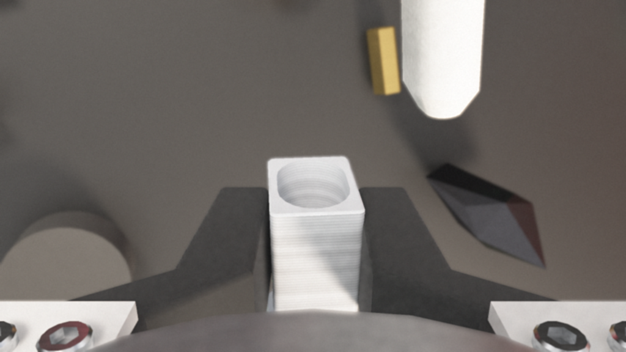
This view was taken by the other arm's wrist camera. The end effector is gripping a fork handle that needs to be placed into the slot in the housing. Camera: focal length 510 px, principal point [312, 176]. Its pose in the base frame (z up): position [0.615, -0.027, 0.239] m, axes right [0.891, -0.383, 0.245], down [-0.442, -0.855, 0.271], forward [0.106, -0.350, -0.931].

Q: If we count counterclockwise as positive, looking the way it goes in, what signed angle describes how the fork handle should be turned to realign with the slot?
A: -5.7°
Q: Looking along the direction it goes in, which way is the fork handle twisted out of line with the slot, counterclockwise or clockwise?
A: It's twisted 5.7° counterclockwise out of line.
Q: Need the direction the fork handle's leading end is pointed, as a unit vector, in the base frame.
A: [-0.24, -0.95, -0.20]
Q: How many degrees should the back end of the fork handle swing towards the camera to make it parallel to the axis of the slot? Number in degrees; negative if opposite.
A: -1.7
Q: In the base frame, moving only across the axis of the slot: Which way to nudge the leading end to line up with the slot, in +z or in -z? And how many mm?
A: -z, 10 mm
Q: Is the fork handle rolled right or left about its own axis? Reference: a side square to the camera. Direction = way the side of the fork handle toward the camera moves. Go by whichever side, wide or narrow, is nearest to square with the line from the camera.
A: right
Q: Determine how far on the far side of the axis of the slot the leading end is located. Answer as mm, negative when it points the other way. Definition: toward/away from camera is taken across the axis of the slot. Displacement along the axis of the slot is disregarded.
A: -3
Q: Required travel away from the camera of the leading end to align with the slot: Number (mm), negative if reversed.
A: 3
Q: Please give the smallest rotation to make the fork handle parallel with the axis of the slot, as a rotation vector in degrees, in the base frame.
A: [1, 1, -6]
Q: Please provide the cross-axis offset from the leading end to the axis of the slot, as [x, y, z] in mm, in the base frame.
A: [-16.1, 8.5, -10.4]
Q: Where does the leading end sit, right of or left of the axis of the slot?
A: right
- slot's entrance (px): [312, 182]
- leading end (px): [438, 107]
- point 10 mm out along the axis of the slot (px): [313, 133]
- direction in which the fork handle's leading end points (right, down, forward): [0.10, 0.86, 0.49]
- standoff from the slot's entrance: 17 mm
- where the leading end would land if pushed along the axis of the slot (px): [426, 199]
